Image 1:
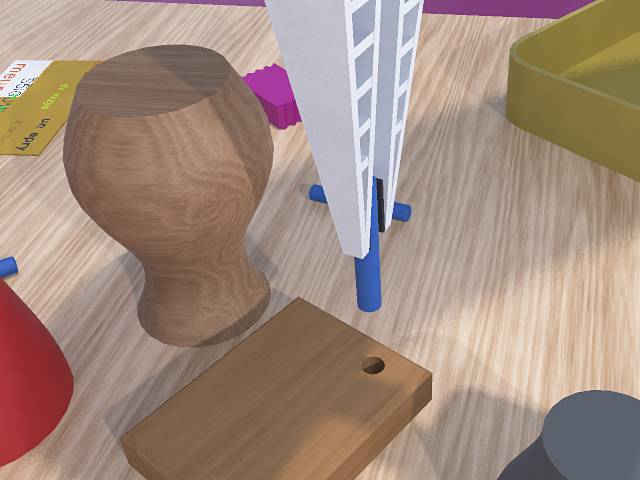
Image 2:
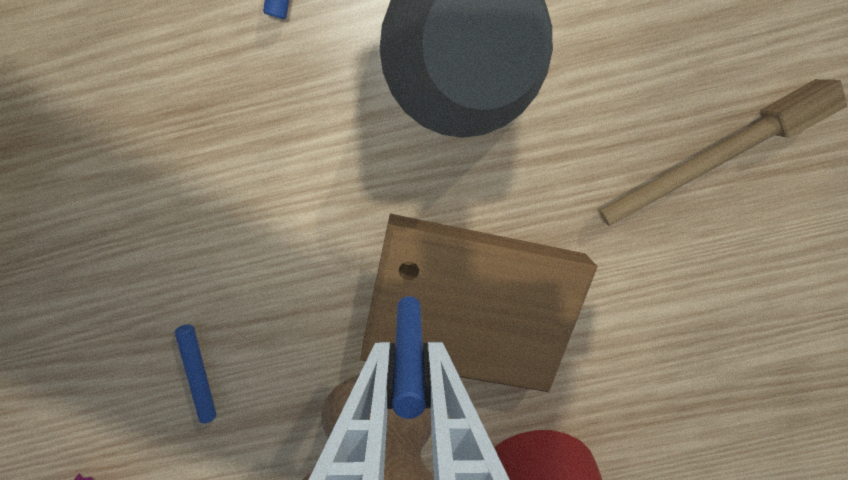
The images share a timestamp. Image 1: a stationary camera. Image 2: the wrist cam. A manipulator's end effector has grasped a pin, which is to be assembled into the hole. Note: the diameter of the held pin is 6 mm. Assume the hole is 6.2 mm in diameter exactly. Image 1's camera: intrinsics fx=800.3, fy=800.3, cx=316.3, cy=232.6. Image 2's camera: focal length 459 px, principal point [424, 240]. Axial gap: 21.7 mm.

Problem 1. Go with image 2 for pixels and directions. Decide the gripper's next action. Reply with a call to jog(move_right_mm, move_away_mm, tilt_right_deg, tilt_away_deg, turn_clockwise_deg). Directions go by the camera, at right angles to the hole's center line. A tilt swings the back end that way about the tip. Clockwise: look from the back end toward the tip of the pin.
jog(0.0, 0.0, 0, 0, 0)
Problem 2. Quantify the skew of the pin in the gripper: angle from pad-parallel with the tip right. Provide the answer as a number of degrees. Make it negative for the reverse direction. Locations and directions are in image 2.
0
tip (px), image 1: [369, 305]
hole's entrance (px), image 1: [372, 365]
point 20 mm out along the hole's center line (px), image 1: [369, 310]
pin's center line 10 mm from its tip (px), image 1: [367, 274]
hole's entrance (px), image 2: [408, 270]
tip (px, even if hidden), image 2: [408, 305]
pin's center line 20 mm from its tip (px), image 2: [408, 350]
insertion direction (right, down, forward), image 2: [-0.03, -0.35, 0.94]
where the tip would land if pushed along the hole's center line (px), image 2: [408, 270]
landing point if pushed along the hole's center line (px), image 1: [372, 365]
